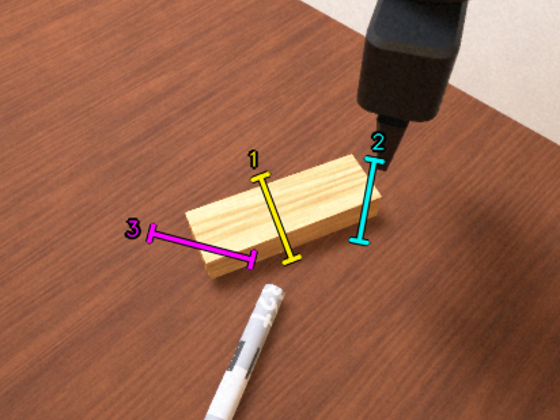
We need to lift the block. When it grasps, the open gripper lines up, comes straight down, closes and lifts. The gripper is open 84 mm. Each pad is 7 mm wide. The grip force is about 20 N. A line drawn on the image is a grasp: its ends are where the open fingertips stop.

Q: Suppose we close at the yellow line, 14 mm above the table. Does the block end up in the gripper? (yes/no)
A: yes
